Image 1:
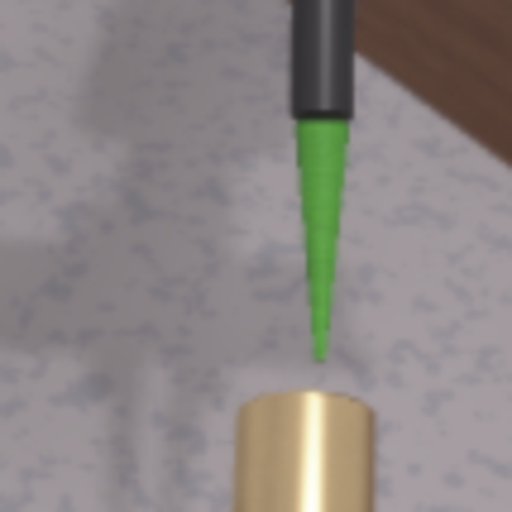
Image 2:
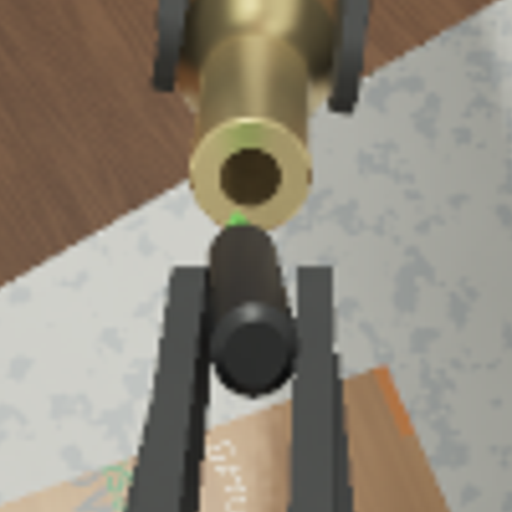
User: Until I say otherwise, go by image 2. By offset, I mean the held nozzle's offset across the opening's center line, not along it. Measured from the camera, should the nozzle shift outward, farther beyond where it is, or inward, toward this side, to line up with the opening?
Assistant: Inward
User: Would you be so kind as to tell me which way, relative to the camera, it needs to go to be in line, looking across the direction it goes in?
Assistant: Toward the camera
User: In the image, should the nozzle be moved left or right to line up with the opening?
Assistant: Right
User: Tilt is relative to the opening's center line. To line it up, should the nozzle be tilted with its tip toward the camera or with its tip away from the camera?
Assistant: Tilt it 18° with its tip toward the camera.
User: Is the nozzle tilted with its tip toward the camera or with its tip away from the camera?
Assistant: It's tilted 18° with its tip away from the camera.
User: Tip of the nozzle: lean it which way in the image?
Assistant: Right
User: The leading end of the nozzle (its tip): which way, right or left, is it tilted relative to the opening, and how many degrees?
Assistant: Left, 2°
